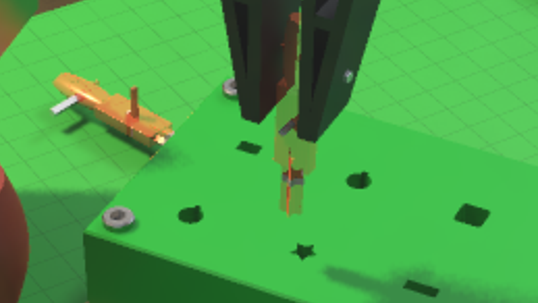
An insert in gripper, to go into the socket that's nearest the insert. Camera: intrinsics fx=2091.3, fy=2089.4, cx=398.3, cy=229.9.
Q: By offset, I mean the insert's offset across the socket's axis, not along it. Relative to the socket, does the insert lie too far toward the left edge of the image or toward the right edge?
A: It lies too far toward the left edge.
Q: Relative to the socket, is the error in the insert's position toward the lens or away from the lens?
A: Toward the lens
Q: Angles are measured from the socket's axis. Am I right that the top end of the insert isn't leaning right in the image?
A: No
